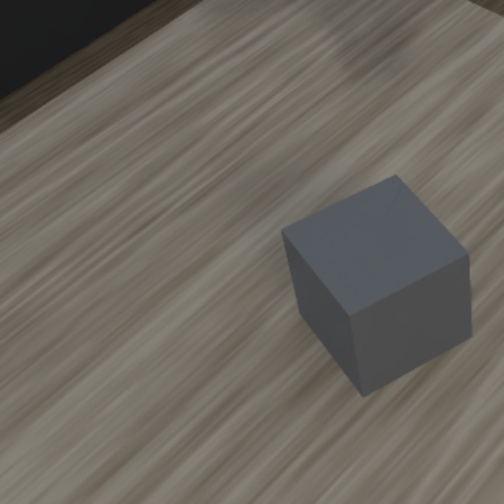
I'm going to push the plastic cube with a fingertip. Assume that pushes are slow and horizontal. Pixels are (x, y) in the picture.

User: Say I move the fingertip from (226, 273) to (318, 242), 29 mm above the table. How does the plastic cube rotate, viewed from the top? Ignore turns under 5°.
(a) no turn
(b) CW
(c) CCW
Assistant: b
